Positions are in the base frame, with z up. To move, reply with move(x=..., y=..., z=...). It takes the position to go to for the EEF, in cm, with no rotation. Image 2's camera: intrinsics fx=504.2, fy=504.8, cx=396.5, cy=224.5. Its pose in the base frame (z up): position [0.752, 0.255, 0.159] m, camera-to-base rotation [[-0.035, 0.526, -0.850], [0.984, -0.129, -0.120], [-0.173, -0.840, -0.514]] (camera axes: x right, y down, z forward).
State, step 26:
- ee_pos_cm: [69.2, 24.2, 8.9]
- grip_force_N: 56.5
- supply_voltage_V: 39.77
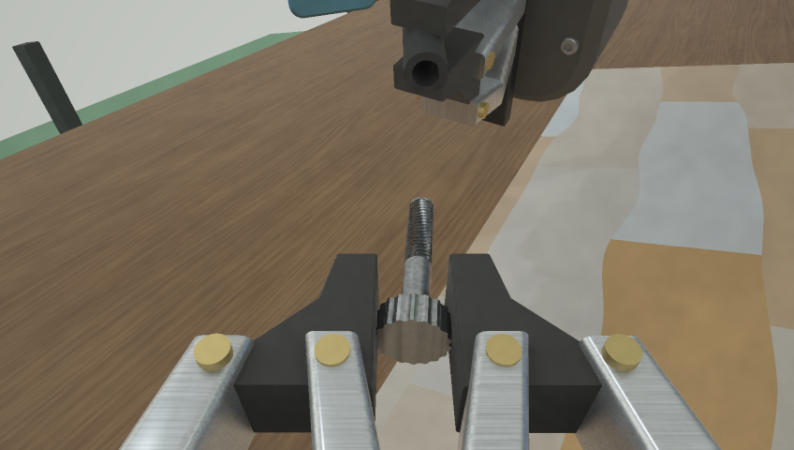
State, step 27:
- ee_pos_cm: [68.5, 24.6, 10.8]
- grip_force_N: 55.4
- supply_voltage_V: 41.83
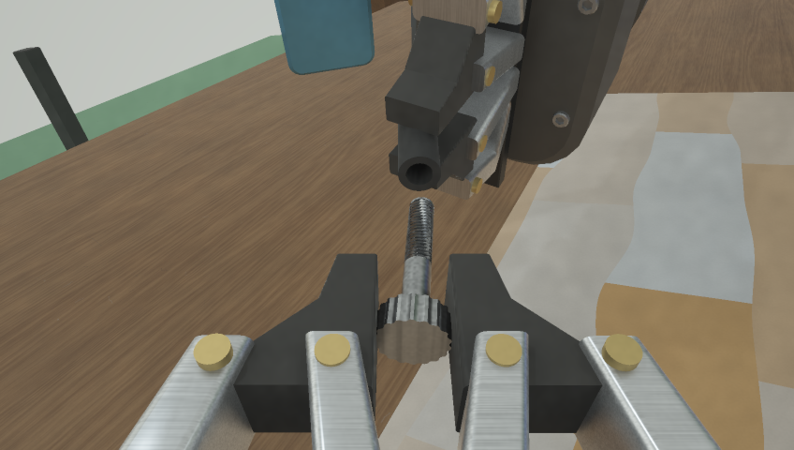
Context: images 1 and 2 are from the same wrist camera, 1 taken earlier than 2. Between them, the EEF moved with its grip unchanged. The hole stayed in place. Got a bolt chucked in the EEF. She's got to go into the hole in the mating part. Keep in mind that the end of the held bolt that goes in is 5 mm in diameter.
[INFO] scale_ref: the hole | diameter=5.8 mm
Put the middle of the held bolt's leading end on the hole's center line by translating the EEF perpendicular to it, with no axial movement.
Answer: move(x=68.5, y=24.6, z=10.8)

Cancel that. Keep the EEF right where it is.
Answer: move(x=68.5, y=24.6, z=10.8)
